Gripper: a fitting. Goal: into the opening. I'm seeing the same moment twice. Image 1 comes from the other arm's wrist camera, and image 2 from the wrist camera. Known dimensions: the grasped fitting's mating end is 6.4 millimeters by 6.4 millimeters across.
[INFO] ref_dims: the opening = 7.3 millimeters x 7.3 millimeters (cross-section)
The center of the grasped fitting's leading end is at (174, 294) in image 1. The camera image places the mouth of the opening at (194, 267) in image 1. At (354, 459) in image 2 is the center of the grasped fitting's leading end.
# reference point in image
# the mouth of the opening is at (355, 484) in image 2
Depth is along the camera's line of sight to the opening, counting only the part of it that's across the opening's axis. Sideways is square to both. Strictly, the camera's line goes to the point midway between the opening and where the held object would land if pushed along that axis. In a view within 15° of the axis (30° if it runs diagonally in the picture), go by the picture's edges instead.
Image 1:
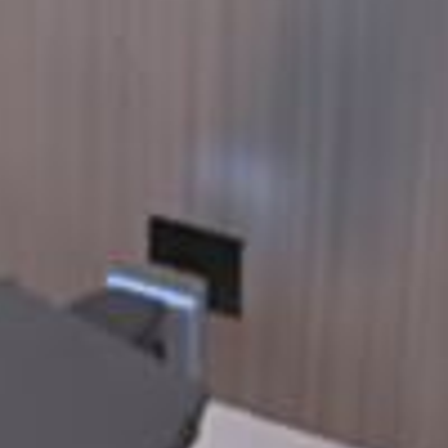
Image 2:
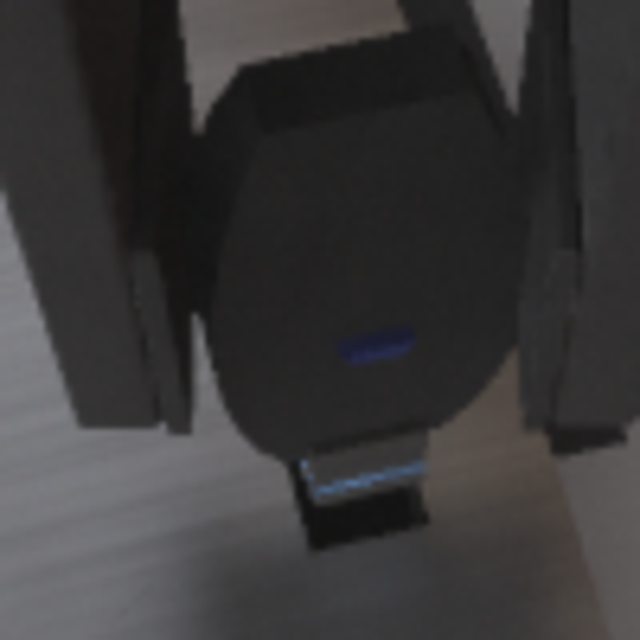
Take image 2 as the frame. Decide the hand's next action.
It's lined up and straight, so guide it straight in.
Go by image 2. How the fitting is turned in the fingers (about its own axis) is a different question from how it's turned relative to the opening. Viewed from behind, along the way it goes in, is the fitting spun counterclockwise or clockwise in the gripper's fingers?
counterclockwise
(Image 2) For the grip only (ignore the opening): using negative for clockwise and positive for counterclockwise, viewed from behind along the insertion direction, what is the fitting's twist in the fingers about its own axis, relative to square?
14°
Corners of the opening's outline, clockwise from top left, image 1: (149, 212), (243, 239), (240, 321), (148, 293)
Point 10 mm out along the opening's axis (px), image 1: (136, 345)
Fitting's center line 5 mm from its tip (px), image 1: (145, 334)
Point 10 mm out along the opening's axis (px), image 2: (353, 411)
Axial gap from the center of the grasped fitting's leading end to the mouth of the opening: 3.6 mm
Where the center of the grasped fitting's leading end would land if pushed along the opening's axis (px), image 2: (355, 484)
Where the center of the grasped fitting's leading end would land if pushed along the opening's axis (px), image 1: (195, 267)
